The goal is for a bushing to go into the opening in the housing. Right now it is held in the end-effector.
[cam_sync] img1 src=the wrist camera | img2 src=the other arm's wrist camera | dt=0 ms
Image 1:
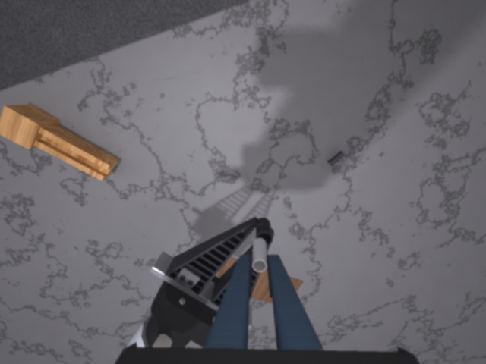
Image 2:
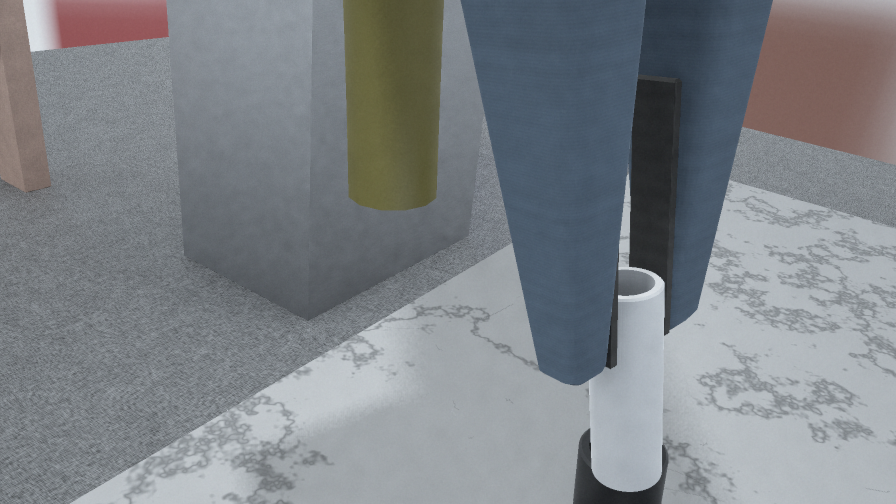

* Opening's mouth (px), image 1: (264, 238)
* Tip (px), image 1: (259, 243)
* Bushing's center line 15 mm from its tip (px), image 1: (259, 254)
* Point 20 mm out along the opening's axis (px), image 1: (266, 255)
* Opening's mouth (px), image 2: (623, 448)
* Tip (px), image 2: (626, 467)
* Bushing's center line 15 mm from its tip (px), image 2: (625, 376)
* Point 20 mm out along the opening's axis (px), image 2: (639, 331)
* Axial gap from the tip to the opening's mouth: 0.0010 m
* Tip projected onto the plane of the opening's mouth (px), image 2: (625, 473)
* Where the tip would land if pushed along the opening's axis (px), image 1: (259, 242)
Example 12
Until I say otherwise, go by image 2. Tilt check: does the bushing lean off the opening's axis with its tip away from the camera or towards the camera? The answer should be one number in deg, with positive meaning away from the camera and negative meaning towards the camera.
-1.1
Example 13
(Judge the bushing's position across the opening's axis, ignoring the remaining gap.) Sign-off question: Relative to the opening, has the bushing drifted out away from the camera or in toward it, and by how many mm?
In toward the camera, 5.1 mm
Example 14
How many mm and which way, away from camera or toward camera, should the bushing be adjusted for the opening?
5.1 mm away from the camera.
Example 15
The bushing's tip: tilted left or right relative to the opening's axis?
Right
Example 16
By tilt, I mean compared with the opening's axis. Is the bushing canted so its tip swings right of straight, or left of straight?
Right
